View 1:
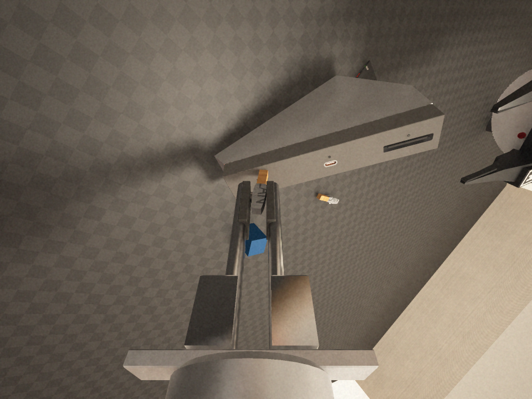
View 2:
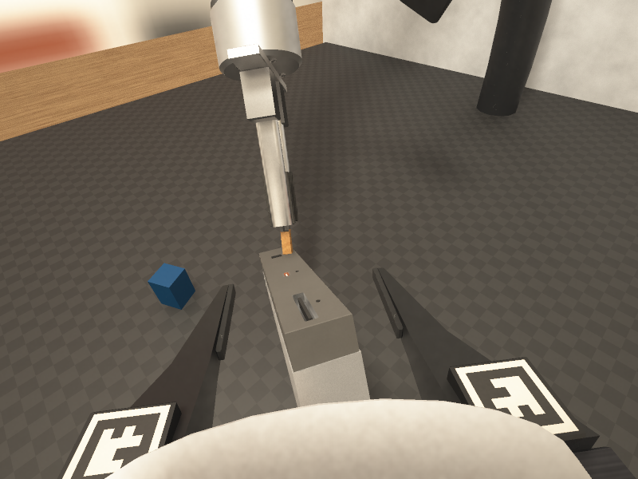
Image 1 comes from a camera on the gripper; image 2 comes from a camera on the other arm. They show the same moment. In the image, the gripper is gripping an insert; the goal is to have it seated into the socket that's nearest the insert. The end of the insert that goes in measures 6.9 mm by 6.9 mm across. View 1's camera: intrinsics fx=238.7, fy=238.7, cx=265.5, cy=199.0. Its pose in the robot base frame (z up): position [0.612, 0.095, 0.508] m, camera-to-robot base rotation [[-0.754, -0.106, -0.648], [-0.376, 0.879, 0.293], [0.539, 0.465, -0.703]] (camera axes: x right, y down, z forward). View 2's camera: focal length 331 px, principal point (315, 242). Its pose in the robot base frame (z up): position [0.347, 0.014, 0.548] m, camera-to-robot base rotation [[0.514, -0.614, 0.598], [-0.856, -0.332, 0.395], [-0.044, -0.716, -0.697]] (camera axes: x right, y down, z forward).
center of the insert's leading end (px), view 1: (263, 173)
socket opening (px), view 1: (262, 181)
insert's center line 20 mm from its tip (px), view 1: (261, 187)
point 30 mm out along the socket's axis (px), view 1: (263, 207)
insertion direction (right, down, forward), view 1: [-0.02, -0.71, 0.70]
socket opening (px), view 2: (276, 256)
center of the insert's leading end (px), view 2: (288, 253)
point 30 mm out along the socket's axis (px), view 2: (267, 219)
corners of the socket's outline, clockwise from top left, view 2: (271, 256), (280, 254), (281, 256), (272, 258)
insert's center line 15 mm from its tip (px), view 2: (285, 234)
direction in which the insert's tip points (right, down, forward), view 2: [0.10, 0.99, 0.10]
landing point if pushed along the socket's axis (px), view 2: (288, 254)
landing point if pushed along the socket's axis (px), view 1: (263, 172)

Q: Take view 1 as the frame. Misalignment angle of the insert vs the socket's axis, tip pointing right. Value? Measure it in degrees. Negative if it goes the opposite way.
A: 7

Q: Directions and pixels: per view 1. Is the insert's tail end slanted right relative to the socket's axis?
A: no

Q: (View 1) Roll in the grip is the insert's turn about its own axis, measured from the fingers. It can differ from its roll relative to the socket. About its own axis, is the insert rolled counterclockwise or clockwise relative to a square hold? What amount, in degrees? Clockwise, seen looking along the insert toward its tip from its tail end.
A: Hard to tell from this view: somewhere between 13° clockwise and 17° counterclockwise. I'd look again from closer, or from another side.

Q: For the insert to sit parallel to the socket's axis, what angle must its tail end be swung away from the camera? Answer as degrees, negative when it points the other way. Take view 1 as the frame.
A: 5

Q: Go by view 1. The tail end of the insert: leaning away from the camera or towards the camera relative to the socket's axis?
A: towards

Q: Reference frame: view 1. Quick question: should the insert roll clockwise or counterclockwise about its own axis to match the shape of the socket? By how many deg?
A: Can't tell exactly from this view: somewhere between 9° counterclockwise and 39° counterclockwise. I'd look again from closer, or from another side.

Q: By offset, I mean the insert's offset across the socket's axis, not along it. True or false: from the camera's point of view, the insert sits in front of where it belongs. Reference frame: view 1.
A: True

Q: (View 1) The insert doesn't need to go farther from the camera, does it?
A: Yes, it does.
